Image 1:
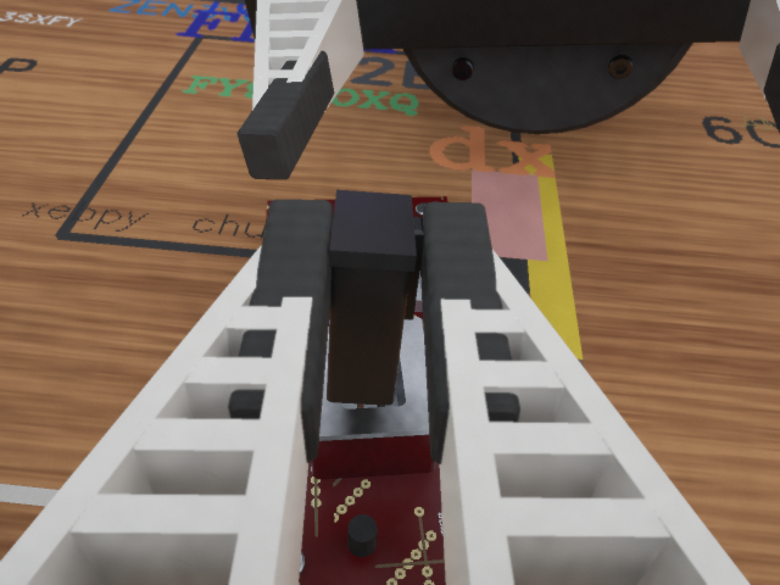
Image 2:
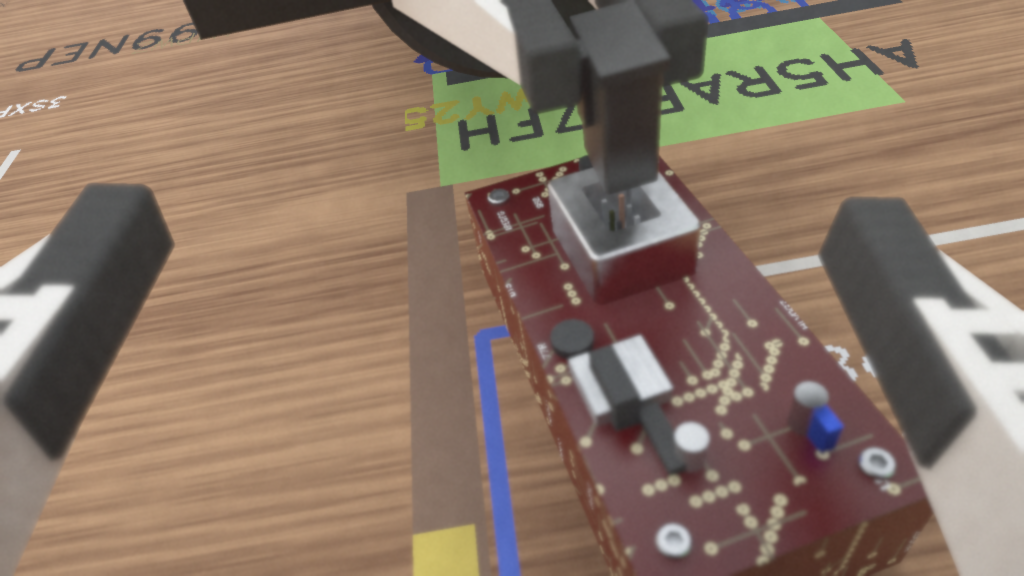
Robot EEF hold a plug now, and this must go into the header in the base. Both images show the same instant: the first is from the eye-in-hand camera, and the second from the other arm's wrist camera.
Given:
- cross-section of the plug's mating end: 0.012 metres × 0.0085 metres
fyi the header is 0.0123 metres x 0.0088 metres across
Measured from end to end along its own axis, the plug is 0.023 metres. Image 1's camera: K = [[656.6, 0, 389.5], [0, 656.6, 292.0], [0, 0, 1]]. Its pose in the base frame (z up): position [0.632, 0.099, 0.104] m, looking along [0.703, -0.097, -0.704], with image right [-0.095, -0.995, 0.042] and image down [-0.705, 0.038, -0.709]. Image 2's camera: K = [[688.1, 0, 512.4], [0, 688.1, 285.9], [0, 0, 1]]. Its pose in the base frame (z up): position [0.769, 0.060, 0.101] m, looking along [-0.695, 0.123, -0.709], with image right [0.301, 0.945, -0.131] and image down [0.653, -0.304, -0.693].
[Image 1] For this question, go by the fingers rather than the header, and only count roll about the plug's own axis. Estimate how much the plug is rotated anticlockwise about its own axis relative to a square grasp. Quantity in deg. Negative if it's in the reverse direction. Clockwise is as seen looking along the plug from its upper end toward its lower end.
0.3
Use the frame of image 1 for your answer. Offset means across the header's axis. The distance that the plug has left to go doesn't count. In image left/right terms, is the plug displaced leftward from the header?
Yes
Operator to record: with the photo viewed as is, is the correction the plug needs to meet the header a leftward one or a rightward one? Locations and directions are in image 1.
Rightward
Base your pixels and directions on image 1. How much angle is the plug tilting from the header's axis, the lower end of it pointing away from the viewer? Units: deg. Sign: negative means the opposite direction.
-8.9
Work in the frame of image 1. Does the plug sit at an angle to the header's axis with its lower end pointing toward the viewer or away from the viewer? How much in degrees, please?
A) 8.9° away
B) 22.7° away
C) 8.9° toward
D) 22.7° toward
C
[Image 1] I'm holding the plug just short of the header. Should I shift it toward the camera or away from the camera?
I should shift it away from the camera.
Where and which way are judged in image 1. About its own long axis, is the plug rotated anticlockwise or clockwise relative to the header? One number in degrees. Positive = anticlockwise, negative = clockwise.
-5.4
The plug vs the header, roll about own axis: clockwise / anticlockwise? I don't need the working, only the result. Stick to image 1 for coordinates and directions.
Clockwise
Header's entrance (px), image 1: [370, 371]
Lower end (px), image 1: [361, 372]
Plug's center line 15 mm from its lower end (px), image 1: [368, 279]
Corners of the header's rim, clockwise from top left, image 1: [337, 340], [397, 337], [406, 405], [341, 409]
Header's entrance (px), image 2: [620, 201]
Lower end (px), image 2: [620, 163]
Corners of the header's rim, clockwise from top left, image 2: [580, 187], [629, 172], [663, 215], [610, 232]
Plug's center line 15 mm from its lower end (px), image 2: [618, 86]
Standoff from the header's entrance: 0.0045 m
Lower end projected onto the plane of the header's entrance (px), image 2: [620, 185]
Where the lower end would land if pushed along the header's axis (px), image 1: [360, 393]
